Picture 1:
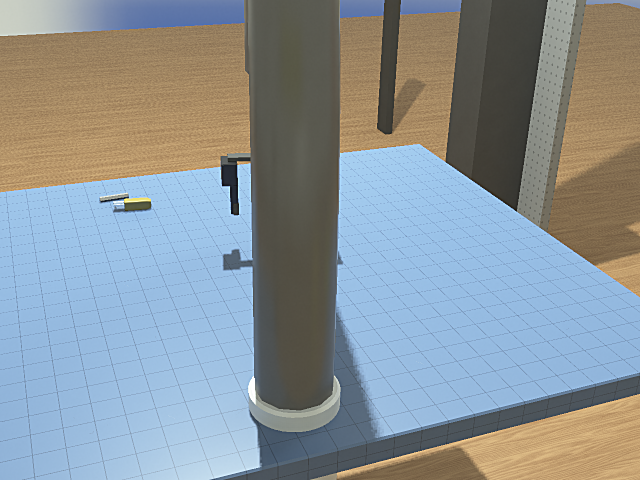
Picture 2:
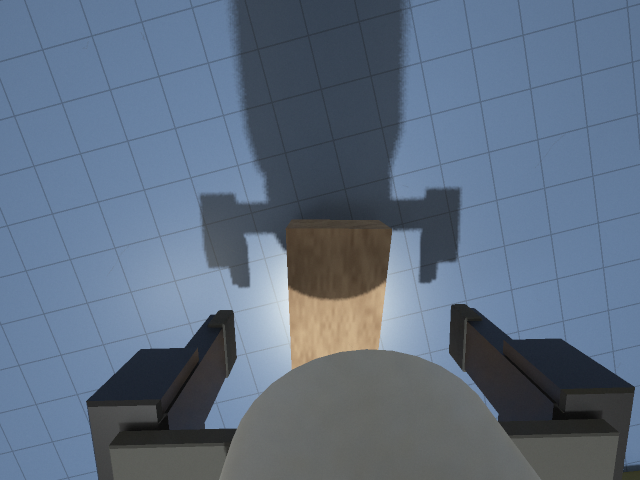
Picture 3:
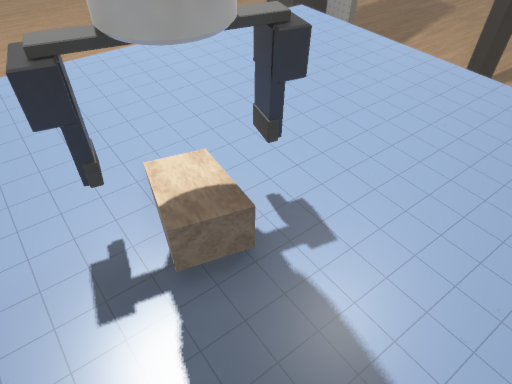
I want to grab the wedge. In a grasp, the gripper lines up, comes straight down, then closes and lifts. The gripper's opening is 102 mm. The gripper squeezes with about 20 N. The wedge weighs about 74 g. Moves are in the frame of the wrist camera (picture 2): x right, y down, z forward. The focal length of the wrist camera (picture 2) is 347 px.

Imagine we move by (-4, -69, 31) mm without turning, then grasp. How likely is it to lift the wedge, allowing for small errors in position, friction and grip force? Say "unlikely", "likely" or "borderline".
unlikely

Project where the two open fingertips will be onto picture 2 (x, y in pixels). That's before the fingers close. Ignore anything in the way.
(240, 197) and (421, 192)
